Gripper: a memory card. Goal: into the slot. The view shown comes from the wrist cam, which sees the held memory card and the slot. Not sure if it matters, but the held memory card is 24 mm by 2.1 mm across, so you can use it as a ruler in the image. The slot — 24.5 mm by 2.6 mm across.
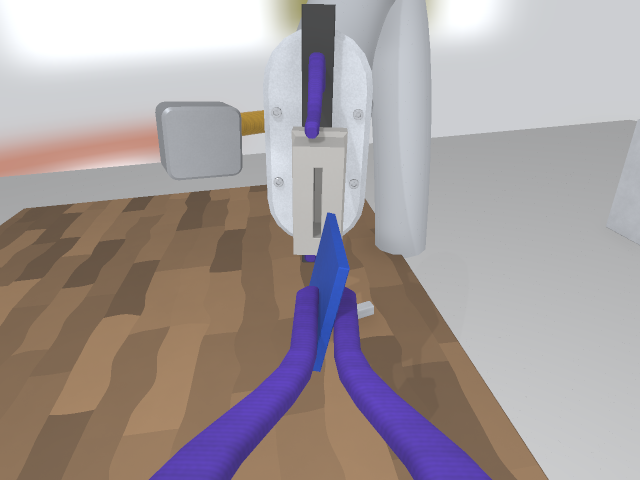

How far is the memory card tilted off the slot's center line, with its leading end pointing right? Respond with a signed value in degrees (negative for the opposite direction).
-4
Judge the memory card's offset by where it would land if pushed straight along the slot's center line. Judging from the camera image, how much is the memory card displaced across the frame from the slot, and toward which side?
1.8 mm toward the right
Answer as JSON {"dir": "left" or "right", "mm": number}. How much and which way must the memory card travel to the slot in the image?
{"dir": "left", "mm": 1.8}
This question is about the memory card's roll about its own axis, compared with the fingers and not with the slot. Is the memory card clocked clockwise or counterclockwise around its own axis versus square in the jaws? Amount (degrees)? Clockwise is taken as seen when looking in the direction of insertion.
13° clockwise
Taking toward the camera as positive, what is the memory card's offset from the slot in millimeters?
-2.9 mm
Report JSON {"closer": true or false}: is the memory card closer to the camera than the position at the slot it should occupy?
{"closer": false}
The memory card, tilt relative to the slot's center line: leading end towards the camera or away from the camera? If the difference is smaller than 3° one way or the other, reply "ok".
Away
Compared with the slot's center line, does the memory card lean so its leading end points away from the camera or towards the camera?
Away
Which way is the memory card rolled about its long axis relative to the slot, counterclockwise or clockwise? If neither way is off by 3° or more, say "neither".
Clockwise
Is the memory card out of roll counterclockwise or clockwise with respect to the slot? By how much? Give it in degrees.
12° clockwise
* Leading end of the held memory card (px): [320, 254]
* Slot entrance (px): [317, 204]
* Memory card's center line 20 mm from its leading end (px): [325, 291]
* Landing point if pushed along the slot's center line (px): [322, 213]
